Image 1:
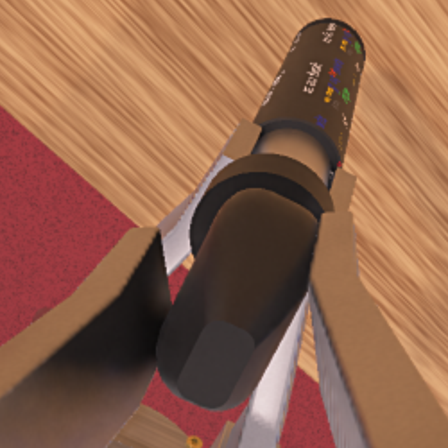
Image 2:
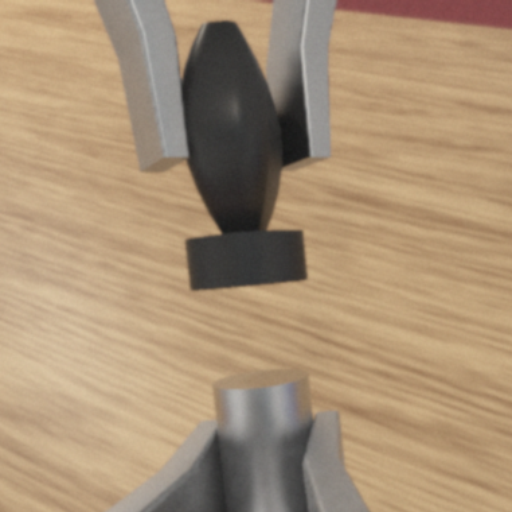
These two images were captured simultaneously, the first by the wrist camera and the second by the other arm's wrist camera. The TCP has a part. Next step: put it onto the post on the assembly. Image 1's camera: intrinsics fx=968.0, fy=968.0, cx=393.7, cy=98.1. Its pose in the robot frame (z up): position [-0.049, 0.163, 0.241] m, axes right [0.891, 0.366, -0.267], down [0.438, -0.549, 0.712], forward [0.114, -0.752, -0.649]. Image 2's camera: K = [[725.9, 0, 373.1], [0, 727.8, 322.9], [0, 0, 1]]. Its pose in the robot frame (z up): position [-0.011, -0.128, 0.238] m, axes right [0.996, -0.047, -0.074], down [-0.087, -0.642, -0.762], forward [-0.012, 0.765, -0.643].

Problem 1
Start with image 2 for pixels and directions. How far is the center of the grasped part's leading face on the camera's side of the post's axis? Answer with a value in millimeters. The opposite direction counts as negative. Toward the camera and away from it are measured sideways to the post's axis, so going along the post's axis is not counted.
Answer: -9.2
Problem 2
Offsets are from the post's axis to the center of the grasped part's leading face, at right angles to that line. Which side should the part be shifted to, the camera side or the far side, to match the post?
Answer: The camera side, 9.2 mm.
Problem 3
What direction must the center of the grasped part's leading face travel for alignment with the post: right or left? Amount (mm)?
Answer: right, 0.2 mm
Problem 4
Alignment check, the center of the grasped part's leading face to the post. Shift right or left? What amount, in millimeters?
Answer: right, 0.2 mm
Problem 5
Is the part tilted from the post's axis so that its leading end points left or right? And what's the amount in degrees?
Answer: 0°
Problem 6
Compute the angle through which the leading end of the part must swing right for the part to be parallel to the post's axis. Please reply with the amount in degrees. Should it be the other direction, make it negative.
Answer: 0
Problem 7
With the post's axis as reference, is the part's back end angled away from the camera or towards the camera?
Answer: away
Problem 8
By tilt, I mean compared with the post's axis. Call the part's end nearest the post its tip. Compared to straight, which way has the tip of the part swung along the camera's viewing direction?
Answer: Toward the camera
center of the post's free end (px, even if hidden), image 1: [271, 216]
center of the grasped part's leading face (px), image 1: [268, 216]
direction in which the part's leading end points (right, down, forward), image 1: [0.01, -0.26, 0.97]
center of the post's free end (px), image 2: [260, 378]
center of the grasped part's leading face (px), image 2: [249, 285]
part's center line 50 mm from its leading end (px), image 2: [225, 53]
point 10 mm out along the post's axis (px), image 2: [255, 331]
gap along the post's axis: 19.3 mm
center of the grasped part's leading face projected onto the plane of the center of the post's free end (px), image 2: [259, 371]
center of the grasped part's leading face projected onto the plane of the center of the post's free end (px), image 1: [281, 178]
